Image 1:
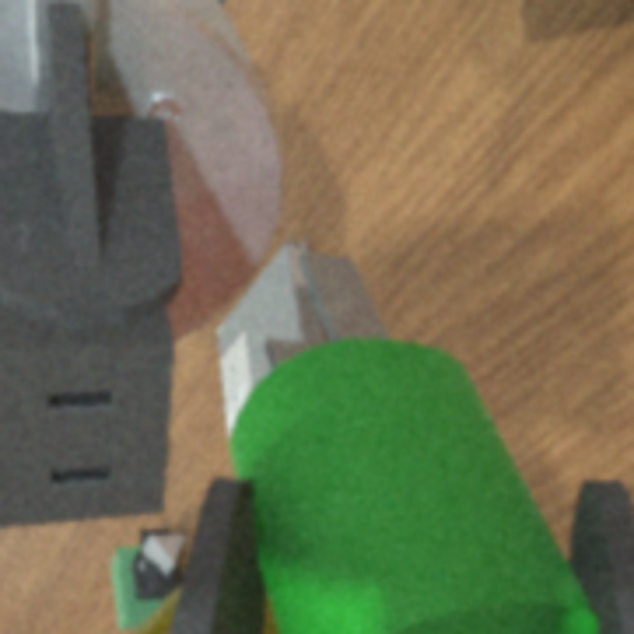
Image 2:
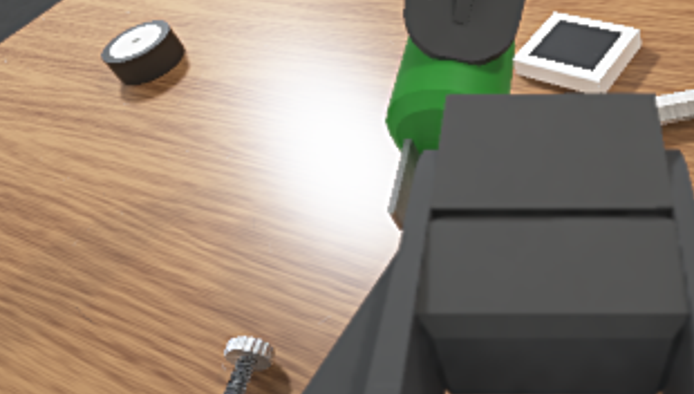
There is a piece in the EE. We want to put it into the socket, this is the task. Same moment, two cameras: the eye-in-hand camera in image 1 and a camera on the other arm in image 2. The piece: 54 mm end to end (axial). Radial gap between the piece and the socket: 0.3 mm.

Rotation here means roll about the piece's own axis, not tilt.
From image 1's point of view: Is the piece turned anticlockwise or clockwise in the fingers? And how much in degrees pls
Clockwise, 23.3°
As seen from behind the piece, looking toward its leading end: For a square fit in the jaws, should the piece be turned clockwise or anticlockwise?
Anticlockwise
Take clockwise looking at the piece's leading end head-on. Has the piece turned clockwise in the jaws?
No
